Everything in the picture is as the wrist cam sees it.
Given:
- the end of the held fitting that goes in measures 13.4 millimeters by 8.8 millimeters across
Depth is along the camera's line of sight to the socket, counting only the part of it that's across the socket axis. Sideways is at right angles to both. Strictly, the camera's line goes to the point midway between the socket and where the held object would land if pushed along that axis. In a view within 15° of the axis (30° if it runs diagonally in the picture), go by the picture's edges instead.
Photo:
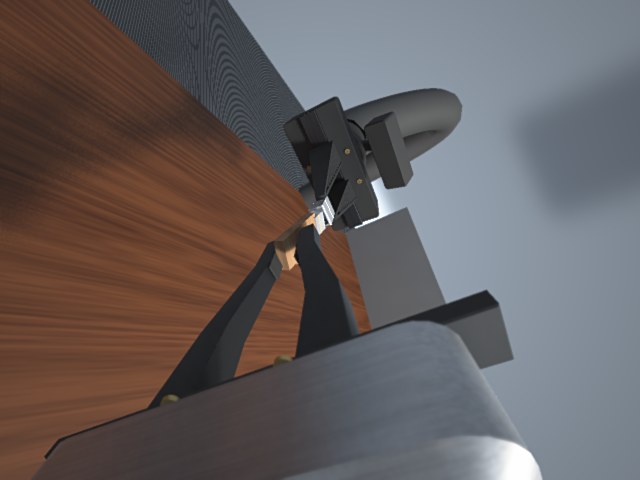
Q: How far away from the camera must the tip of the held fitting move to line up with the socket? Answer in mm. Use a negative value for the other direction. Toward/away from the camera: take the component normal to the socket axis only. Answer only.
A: 0
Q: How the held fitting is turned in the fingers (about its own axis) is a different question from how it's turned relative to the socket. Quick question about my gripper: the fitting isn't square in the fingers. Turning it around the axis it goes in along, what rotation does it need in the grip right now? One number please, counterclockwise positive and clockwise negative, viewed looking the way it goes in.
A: 17°
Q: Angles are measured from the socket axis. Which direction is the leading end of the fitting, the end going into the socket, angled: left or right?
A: right
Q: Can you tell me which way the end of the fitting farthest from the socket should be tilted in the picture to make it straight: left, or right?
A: Right
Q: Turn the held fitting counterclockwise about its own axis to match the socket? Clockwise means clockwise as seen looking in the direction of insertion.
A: yes
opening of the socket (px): (319, 217)
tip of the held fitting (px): (318, 219)
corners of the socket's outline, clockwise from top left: (310, 211), (321, 207), (328, 223), (317, 227)
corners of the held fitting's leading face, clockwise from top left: (312, 211), (322, 211), (325, 227), (315, 227)
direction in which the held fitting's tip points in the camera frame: [0.36, -0.42, 0.83]
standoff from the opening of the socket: 4 mm
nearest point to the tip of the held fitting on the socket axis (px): (318, 219)
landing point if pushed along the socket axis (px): (319, 217)
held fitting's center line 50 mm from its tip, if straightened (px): (304, 253)
